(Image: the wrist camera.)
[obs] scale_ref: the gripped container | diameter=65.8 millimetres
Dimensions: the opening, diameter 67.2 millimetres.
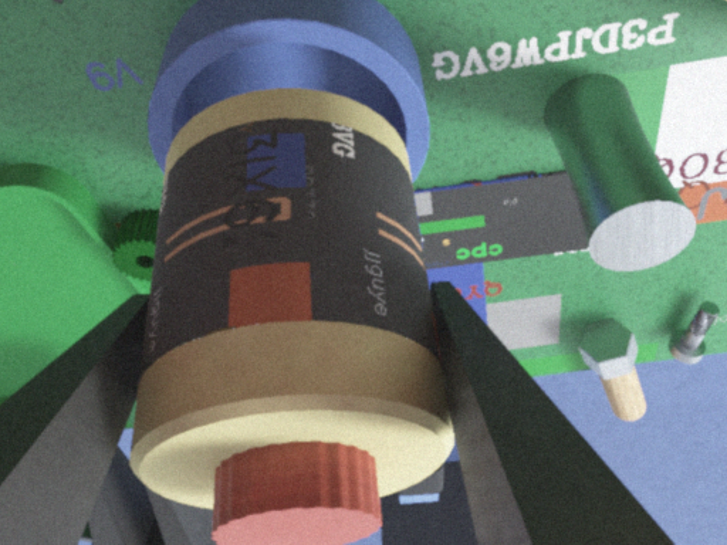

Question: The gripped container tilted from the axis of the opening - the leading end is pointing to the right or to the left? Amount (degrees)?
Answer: 3 degrees left

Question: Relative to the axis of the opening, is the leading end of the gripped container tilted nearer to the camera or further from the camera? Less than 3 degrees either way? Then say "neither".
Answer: nearer
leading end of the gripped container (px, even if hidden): (289, 172)
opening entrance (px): (291, 143)
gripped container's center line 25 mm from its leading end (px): (291, 246)
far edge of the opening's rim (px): (287, 223)
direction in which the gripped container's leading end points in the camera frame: [-0.09, -0.79, 0.61]

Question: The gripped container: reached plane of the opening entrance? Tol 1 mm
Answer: no
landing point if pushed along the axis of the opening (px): (291, 144)
